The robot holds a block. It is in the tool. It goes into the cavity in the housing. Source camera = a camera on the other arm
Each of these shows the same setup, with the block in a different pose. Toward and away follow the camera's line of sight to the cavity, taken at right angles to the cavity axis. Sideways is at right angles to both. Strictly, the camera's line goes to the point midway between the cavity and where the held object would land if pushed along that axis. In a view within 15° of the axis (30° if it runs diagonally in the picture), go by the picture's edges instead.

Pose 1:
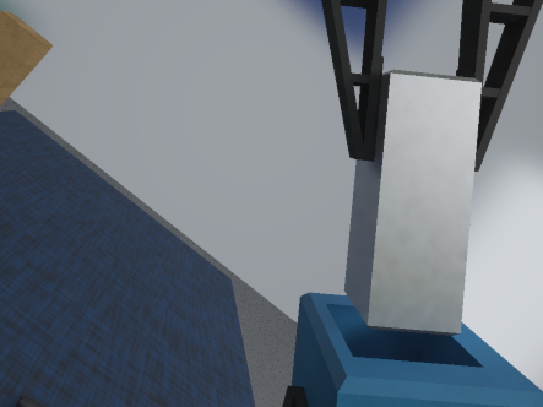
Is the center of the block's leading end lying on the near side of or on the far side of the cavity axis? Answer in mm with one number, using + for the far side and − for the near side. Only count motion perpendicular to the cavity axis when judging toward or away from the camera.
0.0
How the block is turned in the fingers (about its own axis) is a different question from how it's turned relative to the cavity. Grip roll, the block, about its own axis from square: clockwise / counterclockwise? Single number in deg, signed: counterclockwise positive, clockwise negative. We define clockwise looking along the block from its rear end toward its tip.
0
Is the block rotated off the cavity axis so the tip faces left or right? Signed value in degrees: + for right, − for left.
0
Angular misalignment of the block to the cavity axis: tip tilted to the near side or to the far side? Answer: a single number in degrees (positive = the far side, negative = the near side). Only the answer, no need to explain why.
0
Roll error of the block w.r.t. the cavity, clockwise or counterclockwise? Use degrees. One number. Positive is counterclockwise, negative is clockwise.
0

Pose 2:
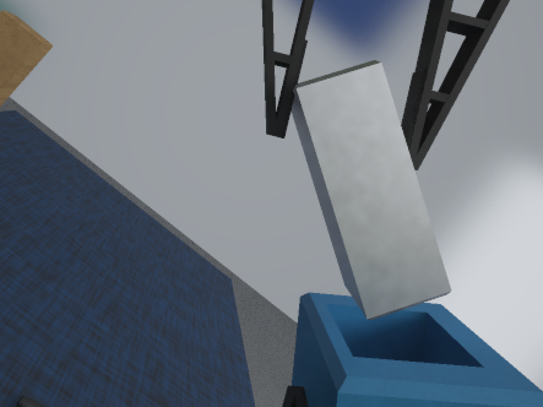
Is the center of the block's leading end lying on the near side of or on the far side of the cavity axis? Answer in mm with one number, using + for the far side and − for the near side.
4.7
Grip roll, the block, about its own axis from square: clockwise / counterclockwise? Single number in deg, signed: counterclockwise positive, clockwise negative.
0
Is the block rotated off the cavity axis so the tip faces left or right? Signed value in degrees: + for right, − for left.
21
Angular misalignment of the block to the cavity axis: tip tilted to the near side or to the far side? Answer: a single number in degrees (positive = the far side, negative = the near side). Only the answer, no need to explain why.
10
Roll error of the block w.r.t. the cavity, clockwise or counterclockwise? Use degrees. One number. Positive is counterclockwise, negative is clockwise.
0

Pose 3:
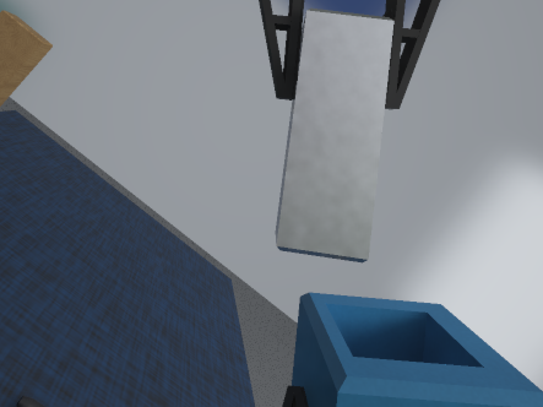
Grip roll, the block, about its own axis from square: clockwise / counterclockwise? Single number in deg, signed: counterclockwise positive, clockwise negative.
-5
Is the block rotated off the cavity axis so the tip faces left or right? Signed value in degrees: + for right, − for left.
-1
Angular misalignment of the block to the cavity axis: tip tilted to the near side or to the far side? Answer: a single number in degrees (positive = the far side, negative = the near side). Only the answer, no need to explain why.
-4
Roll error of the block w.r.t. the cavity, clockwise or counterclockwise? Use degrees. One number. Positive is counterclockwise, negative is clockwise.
-5

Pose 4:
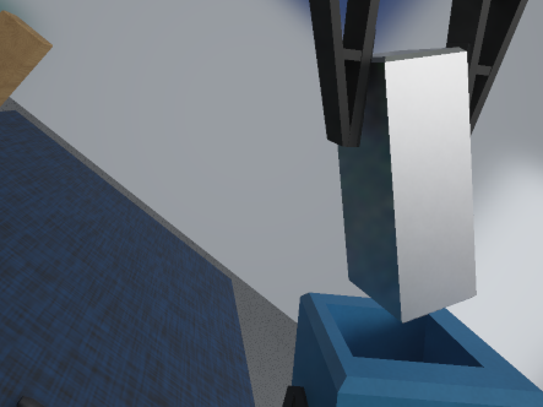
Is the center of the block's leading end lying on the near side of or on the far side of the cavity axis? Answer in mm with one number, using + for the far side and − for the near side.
1.0
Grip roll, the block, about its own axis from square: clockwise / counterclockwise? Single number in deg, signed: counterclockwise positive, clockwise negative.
1
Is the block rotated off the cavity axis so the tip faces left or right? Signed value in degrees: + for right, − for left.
8
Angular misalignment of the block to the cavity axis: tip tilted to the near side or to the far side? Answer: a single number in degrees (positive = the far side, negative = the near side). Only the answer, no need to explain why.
14
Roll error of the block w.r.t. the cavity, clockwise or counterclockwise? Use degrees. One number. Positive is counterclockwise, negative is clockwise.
18

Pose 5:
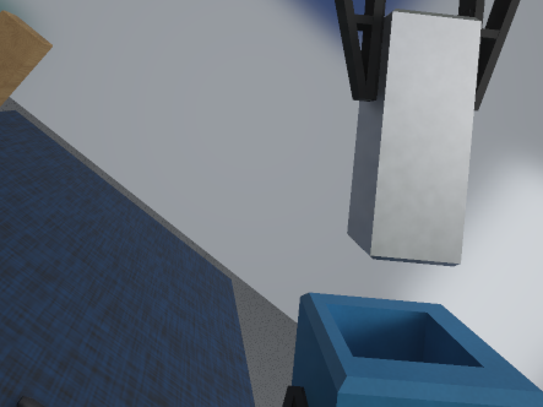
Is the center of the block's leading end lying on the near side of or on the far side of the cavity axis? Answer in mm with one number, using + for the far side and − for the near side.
1.9
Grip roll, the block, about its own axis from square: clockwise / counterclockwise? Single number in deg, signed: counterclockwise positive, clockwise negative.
0
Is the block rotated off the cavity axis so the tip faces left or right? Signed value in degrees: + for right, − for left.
0
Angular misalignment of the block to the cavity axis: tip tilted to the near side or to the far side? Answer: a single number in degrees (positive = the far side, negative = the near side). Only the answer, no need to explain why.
0
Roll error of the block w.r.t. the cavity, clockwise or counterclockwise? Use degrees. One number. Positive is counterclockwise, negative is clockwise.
0

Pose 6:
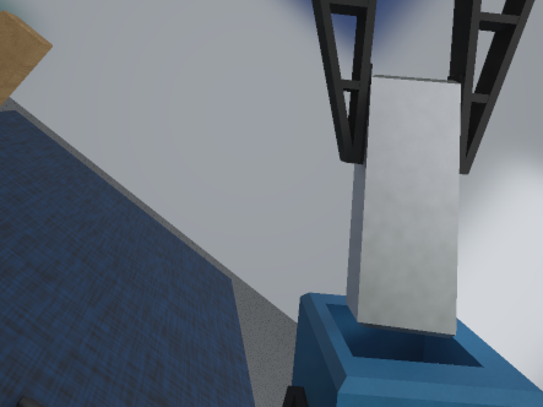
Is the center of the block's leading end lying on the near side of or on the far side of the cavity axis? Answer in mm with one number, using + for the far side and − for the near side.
-1.8
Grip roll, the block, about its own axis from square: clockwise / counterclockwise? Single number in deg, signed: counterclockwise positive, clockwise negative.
-8
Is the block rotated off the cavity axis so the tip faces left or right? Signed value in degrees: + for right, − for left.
3
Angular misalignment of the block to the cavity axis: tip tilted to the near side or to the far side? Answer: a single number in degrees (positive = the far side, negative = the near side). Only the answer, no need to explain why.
-9
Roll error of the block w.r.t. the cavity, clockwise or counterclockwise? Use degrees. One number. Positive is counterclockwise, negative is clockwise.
-8
